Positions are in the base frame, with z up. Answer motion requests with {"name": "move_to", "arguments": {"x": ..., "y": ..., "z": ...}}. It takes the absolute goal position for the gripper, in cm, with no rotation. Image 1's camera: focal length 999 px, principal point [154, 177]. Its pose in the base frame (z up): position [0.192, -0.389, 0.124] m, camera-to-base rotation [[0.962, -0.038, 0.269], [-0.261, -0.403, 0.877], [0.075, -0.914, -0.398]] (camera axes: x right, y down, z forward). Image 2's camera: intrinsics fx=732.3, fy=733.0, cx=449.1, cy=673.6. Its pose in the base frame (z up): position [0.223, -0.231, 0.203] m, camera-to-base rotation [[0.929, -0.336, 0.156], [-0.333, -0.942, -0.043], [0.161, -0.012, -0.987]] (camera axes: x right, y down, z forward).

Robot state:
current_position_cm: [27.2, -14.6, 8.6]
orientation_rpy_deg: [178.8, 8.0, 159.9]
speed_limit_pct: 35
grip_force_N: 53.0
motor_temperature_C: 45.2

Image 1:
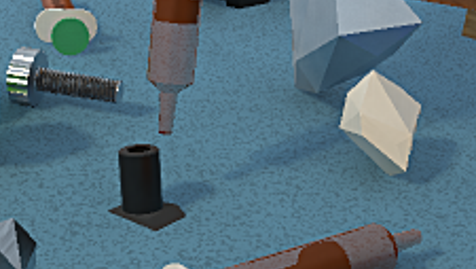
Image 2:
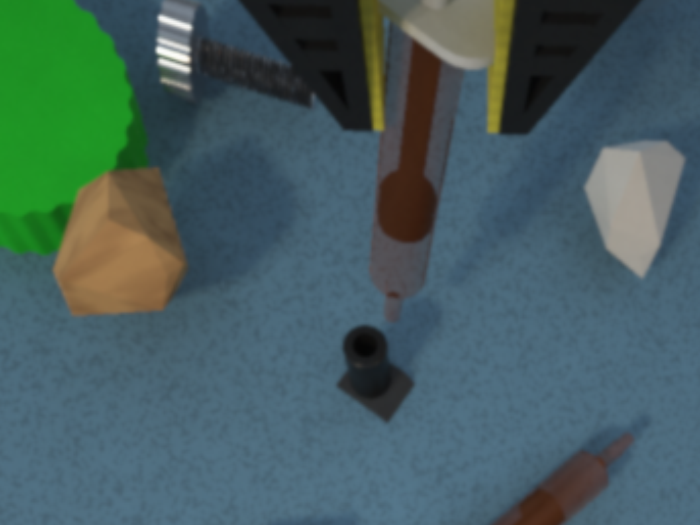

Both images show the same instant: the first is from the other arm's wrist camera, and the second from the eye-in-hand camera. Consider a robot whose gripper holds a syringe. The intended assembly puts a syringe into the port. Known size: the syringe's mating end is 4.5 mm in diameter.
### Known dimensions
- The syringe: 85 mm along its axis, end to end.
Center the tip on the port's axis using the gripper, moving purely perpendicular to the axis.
{"name": "move_to", "arguments": {"x": 26.4, "y": -14.9, "z": 8.6}}
